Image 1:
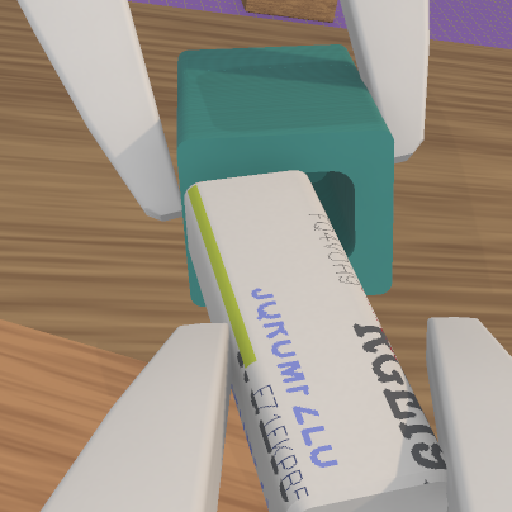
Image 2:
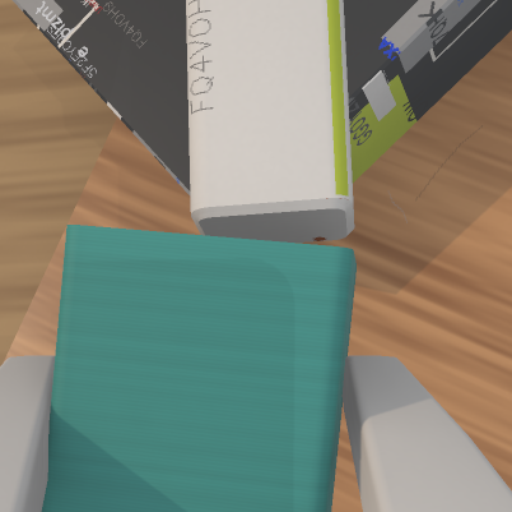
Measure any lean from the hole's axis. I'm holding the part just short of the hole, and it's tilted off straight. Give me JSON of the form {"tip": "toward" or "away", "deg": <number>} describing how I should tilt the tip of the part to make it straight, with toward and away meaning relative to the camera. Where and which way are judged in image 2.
{"tip": "away", "deg": 12.1}

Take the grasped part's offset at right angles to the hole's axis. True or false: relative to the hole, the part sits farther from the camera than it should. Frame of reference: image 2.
False

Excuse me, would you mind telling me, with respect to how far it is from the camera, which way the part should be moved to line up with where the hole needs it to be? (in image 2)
Farther from the camera

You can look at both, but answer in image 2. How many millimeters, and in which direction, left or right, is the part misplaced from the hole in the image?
5.9 mm, right

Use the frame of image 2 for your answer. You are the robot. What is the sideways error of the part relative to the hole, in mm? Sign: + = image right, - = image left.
+5.9 mm

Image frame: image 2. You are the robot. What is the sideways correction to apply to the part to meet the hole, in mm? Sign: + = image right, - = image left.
-5.9 mm

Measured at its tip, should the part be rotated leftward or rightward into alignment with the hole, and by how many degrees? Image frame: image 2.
Leftward, 7.2°

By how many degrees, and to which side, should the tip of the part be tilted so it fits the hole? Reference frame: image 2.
7.2° to the left

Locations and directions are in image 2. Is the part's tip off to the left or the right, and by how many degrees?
The right, 7.2°
